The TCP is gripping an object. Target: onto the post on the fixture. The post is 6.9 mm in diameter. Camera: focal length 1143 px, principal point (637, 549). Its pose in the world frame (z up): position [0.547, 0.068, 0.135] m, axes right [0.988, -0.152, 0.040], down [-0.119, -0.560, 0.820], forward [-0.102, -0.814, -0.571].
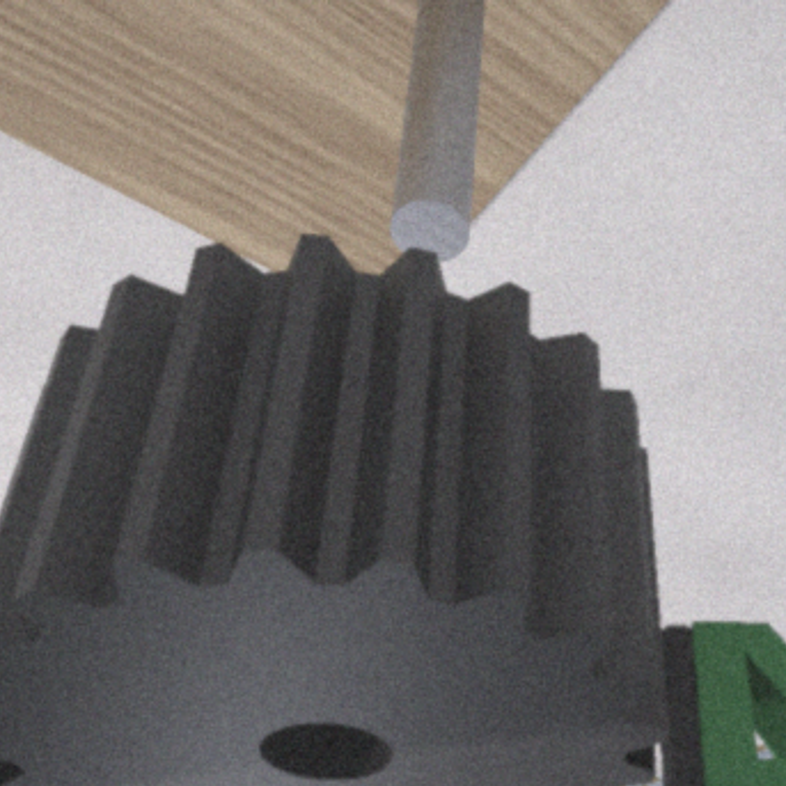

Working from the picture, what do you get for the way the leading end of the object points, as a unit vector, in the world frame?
[-0.02, -0.02, -1.00]
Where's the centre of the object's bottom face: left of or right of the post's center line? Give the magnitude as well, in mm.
Left, 3.2 mm
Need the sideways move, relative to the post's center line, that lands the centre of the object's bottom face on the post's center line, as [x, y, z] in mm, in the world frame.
[0.1, -8.0, 0.0]
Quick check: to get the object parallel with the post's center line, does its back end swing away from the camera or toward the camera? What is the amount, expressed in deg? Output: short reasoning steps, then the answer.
If it were straight, the object would be seen about 52° from end-on
It's seen about 50° from end-on
Its back end leans 52 - 50 = 2° toward the camera, so its leading end points away from the camera
Answer: Away, 2°
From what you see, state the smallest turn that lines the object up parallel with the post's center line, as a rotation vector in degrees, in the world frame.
[1, -1, 0]
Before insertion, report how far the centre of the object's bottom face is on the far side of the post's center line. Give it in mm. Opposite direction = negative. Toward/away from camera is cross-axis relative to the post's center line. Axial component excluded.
-7.3
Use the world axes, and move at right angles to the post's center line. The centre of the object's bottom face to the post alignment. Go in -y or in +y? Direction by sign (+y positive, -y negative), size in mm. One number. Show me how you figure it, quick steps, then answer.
Move right ≈ 3.2 mm, along [0.92, -0.39, 0.00]
Move away from the camera ≈ 7.3 mm, along [-0.39, -0.92, 0.00]
y: 3.2 × -0.39 + 7.3 × -0.92 = -8.0 mm
Answer: -8.0
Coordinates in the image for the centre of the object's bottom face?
(359, 468)
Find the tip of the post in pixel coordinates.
(430, 232)
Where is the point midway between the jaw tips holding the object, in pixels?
(344, 649)
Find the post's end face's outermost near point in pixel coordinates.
(434, 200)
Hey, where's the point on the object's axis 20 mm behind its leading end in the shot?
(327, 745)
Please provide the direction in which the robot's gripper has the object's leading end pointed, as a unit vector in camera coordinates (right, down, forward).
[-0.05, -0.81, 0.59]
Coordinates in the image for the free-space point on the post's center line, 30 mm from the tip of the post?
(403, 505)
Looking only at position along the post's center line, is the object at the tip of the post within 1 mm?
No
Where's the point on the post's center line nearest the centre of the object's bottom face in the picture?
(400, 537)
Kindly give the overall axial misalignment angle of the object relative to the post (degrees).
1°
